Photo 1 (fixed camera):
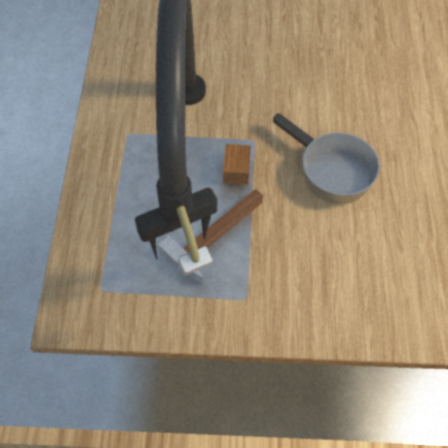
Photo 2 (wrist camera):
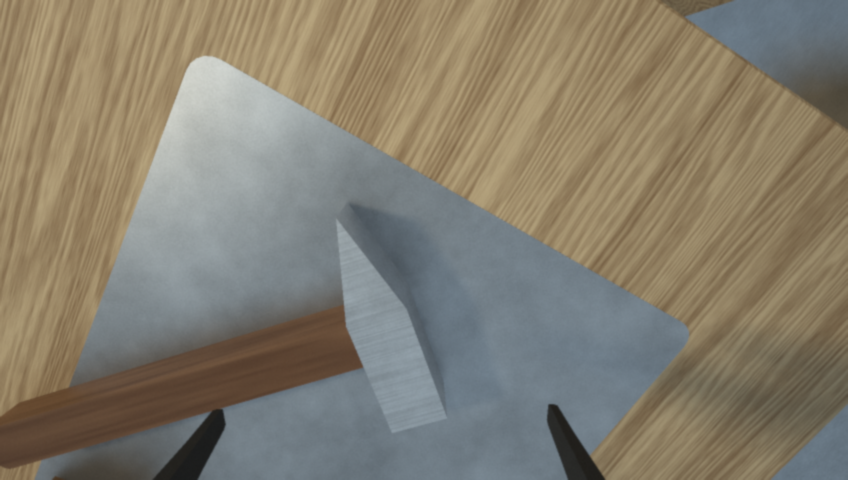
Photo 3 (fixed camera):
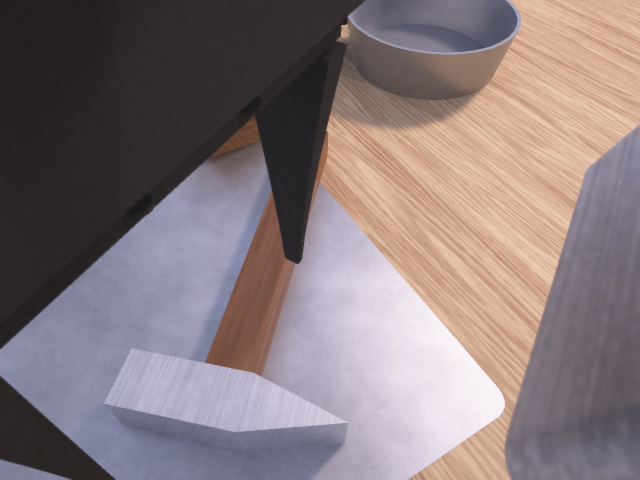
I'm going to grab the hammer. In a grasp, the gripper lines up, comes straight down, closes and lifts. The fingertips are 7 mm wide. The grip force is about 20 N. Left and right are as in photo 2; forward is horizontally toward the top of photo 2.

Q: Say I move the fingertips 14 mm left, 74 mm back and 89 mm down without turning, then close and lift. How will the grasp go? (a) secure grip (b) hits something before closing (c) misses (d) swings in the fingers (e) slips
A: e

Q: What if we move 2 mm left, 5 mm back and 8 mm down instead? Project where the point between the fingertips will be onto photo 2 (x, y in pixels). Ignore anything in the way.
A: (381, 409)

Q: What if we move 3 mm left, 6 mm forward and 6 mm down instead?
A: (377, 385)
